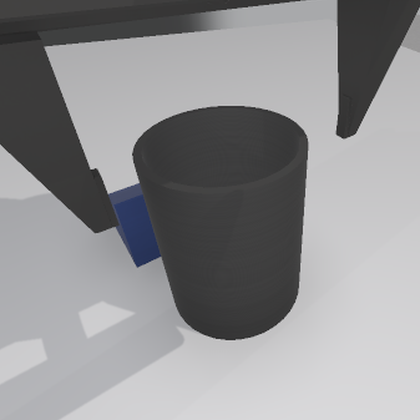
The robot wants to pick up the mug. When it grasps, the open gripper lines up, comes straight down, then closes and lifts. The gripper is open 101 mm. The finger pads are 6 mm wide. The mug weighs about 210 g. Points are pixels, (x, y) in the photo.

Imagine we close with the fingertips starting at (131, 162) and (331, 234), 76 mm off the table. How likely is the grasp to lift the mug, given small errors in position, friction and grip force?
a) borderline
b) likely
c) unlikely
a
